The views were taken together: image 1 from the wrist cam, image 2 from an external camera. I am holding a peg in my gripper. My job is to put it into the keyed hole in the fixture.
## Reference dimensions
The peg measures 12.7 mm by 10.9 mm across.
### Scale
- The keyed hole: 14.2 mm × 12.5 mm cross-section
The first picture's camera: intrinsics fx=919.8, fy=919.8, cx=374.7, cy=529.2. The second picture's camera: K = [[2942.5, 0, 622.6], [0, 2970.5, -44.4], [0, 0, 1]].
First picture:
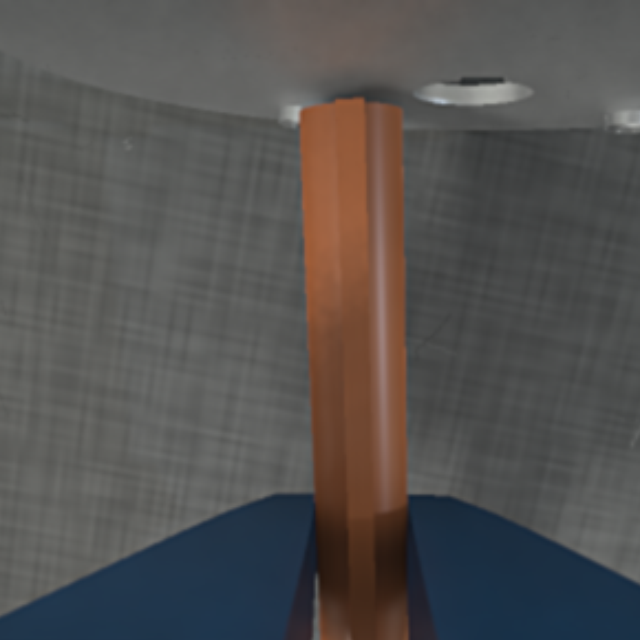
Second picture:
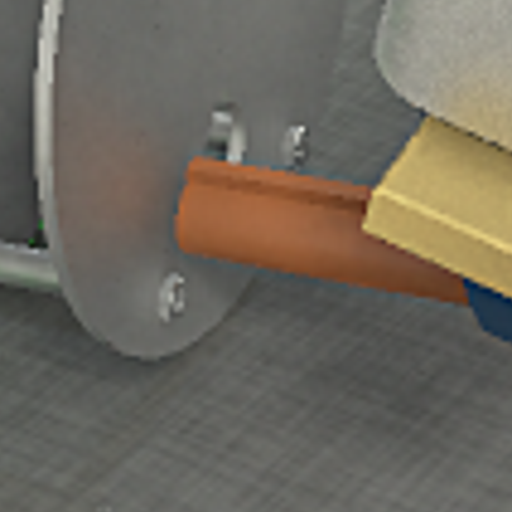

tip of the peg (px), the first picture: x=350, y=111
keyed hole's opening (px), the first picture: x=472, y=93
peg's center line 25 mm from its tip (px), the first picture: x=357, y=352
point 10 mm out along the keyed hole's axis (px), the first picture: x=469, y=195
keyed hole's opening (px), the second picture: x=224, y=149
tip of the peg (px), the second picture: x=194, y=210
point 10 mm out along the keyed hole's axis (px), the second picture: x=295, y=163
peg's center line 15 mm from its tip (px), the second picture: x=306, y=230
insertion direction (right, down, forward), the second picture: [-0.95, -0.16, 0.27]
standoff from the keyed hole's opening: 1.7 mm
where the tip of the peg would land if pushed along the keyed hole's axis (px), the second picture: x=181, y=208
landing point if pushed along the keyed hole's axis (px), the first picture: x=350, y=93
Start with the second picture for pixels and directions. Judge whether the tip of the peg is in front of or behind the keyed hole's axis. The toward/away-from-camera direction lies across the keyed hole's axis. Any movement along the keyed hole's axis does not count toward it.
in front
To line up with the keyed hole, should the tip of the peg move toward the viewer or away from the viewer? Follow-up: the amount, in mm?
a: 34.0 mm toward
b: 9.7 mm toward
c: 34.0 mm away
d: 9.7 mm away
d
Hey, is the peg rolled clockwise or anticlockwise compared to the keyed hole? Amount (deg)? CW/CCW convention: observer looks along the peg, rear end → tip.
anticlockwise, 2°
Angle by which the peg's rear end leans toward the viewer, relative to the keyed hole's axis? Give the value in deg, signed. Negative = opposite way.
-1
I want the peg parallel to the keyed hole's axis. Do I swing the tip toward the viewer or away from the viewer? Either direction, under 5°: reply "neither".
neither
